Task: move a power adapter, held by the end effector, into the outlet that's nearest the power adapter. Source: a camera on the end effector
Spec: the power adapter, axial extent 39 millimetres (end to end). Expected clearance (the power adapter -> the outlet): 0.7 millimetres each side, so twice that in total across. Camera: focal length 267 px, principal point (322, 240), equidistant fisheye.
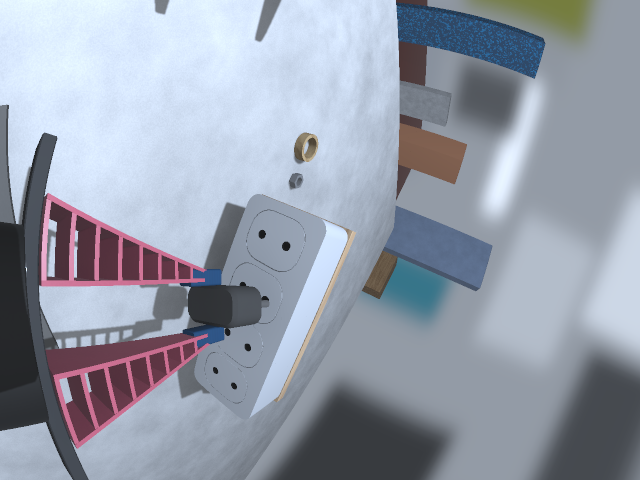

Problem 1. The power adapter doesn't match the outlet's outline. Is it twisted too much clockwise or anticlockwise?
anticlockwise

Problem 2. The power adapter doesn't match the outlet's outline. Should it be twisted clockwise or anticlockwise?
clockwise

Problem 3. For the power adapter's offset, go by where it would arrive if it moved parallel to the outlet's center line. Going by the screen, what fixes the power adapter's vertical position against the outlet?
Bring it higher

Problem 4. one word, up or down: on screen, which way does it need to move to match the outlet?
up

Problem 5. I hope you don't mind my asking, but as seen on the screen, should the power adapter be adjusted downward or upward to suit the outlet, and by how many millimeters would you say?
Upward, 6.0 mm

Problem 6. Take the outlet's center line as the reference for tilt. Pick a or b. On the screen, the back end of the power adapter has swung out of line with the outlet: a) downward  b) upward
b
